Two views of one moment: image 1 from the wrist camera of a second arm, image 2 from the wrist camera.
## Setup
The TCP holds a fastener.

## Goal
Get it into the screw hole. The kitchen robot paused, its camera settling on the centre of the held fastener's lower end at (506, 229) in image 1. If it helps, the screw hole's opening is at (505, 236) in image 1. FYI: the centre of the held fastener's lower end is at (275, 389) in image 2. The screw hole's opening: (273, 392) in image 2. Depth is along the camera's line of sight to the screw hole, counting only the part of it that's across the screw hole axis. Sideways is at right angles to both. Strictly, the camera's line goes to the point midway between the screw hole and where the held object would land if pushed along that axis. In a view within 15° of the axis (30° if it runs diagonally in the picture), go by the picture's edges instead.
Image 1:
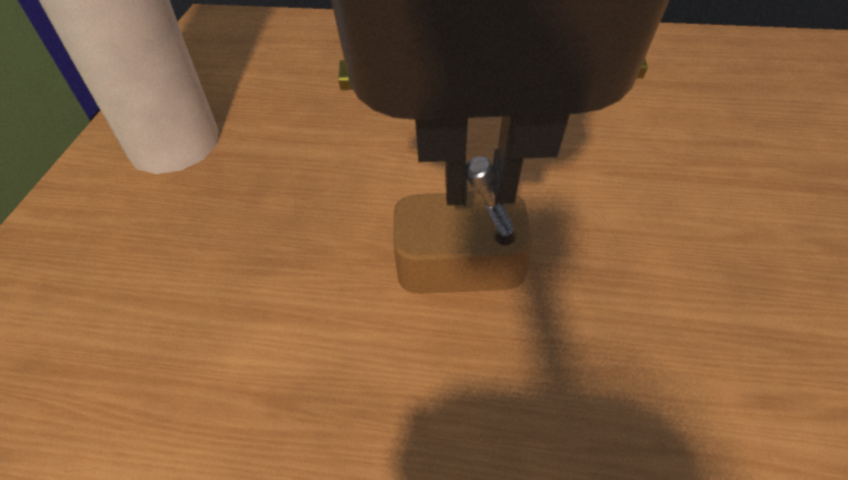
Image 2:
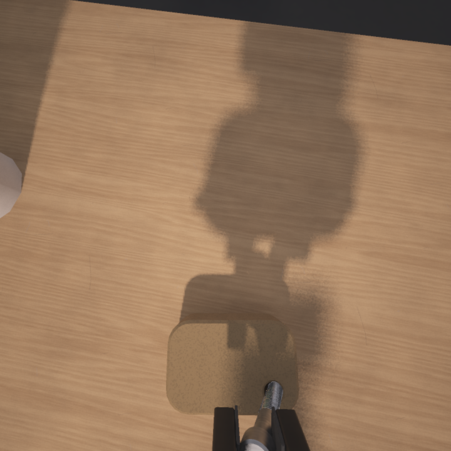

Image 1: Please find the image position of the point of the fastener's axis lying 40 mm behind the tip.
(483, 180)
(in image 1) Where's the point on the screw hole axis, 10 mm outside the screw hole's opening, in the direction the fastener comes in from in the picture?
(506, 223)
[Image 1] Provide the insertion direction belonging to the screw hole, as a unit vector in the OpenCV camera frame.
[0.04, 0.65, 0.76]
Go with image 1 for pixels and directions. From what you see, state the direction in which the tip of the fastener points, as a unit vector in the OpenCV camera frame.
[0.37, 0.55, 0.75]
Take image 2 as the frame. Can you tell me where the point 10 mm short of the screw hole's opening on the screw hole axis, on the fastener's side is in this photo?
(277, 402)
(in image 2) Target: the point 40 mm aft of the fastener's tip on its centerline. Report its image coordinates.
(260, 442)
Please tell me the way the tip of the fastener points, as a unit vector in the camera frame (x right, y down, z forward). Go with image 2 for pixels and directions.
[0.36, 0.15, 0.92]
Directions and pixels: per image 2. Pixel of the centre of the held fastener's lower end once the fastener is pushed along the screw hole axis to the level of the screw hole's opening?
(274, 387)
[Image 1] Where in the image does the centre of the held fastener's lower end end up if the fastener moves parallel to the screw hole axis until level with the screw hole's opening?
(505, 233)
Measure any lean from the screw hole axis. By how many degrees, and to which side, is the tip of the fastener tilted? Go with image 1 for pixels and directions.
18° to the right
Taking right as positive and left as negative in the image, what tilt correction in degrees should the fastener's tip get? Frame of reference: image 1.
-18°
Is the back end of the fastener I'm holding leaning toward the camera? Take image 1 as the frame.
Yes.
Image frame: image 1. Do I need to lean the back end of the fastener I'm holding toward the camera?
No.
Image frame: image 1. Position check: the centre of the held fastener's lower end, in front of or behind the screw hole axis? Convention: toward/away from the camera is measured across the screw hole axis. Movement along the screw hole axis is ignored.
behind
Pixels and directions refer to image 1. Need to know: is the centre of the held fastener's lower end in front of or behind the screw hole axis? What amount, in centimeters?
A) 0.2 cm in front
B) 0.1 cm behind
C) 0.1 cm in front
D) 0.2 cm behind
D
